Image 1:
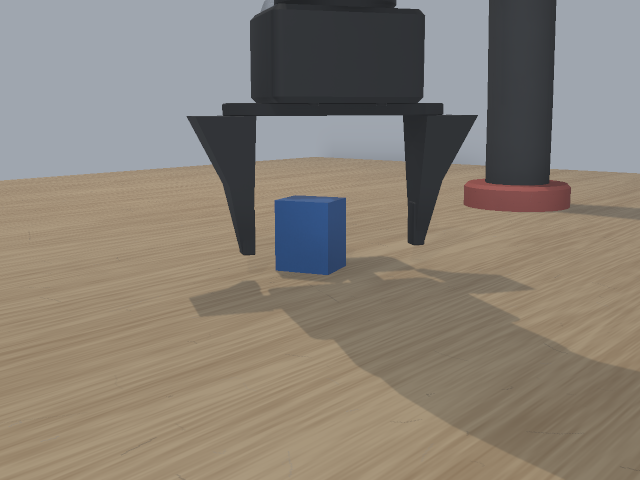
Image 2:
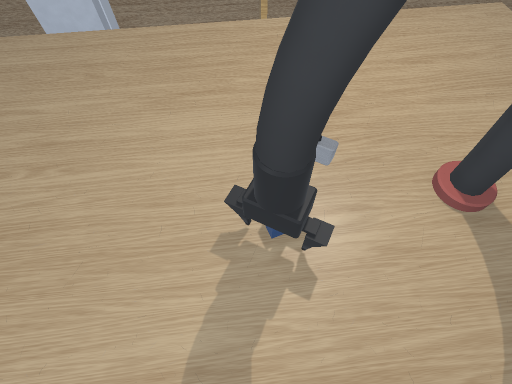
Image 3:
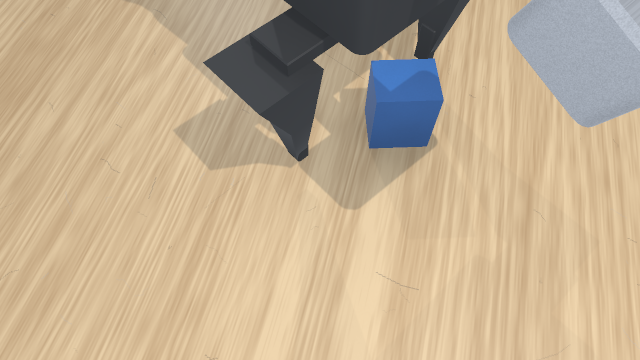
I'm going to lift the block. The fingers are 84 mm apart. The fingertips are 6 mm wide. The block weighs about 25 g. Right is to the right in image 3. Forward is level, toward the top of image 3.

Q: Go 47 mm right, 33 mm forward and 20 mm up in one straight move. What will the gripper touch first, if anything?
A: The block
